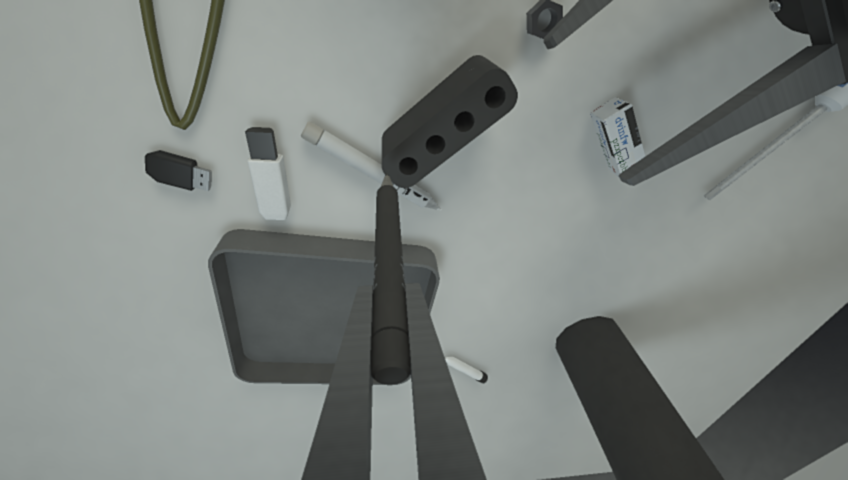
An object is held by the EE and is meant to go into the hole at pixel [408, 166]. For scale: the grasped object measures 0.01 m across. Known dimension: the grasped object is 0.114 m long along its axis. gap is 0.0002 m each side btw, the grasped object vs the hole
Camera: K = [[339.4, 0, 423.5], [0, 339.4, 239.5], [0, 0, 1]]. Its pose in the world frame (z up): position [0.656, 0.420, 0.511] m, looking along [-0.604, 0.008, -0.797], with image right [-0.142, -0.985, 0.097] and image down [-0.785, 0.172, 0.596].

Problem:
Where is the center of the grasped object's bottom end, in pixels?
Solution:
(386, 173)
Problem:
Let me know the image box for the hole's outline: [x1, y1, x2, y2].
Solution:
[398, 157, 418, 175]
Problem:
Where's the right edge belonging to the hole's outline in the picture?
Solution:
(418, 165)
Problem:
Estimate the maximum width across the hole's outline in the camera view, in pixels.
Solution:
19
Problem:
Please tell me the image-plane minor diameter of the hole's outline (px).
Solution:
18
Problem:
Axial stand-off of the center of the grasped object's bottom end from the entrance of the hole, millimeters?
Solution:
8.3 mm
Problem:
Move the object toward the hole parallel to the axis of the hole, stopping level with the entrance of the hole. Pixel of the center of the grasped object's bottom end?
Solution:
(386, 166)
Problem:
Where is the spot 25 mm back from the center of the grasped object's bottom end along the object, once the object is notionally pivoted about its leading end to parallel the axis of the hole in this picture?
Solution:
(387, 197)
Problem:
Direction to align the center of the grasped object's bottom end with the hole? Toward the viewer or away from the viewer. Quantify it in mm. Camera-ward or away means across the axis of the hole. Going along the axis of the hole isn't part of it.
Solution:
0.7 mm away
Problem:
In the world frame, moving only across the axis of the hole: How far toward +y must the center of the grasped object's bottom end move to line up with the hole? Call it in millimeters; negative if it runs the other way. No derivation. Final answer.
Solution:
-11.4
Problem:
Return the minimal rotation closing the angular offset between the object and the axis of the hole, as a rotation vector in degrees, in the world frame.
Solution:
[0, 0, 0]
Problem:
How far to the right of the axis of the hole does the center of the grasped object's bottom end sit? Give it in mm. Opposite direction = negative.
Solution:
-11.6
